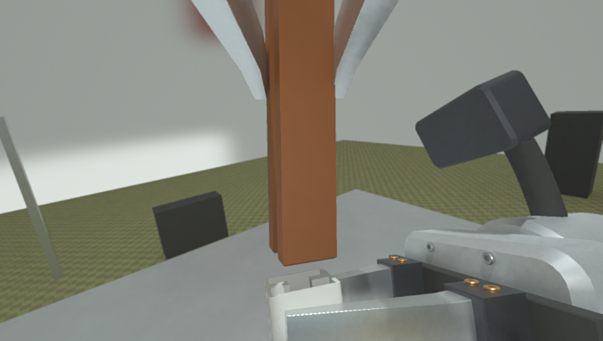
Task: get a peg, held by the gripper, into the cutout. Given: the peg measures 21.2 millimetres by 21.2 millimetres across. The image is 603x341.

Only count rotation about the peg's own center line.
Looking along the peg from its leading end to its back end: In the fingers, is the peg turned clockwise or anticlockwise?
clockwise

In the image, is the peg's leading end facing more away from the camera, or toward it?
away

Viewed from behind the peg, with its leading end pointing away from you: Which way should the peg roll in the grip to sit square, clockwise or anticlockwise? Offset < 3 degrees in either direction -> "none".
clockwise

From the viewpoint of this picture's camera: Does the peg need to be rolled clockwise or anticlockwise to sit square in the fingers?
clockwise

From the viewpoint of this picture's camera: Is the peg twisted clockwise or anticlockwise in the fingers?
anticlockwise
